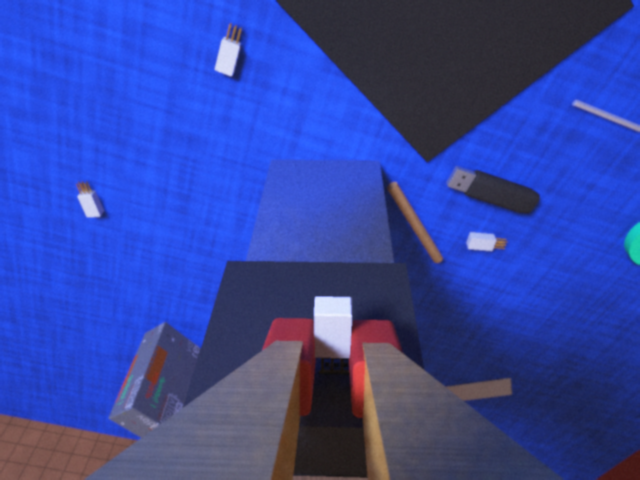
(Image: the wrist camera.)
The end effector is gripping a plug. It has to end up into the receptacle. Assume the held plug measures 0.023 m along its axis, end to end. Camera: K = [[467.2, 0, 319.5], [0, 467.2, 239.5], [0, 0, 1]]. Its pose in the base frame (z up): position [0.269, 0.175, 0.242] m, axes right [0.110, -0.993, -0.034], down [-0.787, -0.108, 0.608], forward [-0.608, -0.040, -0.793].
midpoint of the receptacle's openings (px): [336, 360]
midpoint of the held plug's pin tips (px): [332, 367]
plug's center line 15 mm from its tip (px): [332, 329]
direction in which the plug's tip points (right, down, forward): [0.01, 0.79, 0.61]
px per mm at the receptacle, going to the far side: 3.0

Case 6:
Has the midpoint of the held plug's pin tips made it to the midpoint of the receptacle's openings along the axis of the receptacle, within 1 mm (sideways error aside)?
yes
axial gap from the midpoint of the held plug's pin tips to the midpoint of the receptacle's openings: 0.2 mm
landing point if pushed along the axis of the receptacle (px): [332, 368]
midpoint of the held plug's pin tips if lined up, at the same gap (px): [336, 360]

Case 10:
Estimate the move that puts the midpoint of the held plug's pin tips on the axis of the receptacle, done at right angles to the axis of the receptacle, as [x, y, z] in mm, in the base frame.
[0.1, -1.2, -2.5]

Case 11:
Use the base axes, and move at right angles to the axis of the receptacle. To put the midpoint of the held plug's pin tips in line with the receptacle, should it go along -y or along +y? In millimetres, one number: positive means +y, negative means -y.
-1.2

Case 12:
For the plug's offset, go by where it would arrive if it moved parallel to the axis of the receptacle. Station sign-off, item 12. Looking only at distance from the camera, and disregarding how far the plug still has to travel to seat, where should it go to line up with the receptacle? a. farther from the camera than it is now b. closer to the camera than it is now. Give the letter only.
a

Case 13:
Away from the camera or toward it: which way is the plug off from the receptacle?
toward

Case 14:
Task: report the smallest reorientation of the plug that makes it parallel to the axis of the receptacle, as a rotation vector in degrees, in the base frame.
[0, 0, 0]

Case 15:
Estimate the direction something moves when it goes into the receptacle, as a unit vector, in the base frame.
[-0.99, -0.12, 0.00]
